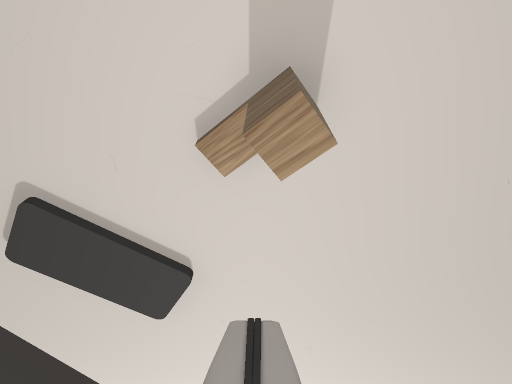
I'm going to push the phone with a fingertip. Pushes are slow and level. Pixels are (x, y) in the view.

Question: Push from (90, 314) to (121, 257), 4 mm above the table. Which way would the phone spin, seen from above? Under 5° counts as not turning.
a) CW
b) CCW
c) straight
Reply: b
